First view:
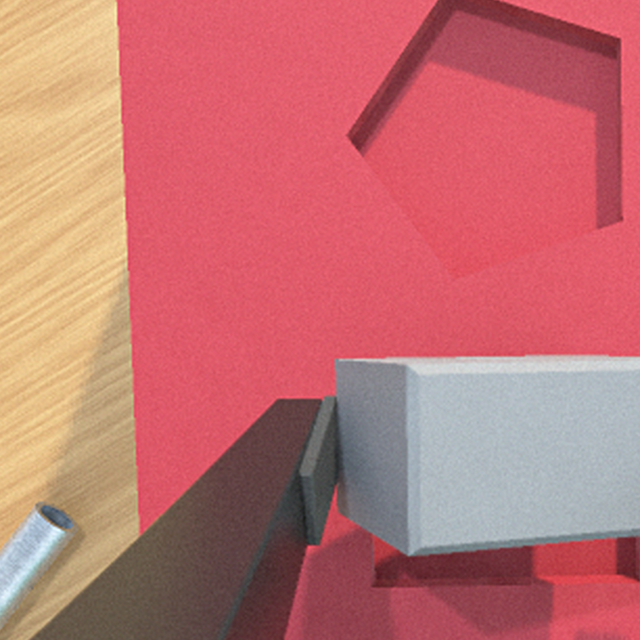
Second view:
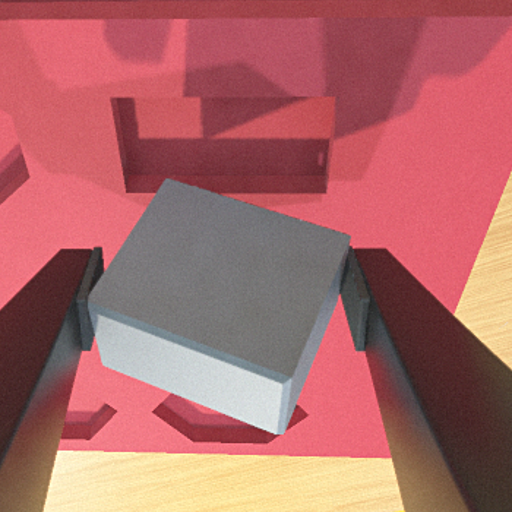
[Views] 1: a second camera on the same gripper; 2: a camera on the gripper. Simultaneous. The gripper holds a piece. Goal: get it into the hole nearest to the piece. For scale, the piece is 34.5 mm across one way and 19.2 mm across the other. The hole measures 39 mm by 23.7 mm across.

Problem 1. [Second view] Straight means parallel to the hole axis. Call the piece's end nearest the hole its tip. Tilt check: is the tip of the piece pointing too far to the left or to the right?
right

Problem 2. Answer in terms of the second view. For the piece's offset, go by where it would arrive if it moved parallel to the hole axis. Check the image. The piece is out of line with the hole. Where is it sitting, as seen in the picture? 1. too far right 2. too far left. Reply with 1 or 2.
1

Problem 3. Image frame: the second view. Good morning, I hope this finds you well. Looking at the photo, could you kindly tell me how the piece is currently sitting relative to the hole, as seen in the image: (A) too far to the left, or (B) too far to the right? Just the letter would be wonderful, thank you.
B

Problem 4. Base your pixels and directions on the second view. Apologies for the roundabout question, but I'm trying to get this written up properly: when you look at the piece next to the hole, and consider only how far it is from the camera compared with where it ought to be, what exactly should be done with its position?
Move it closer to the camera

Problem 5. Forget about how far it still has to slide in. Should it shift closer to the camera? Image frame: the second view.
Yes

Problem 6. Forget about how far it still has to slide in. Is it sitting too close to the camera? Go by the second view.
No
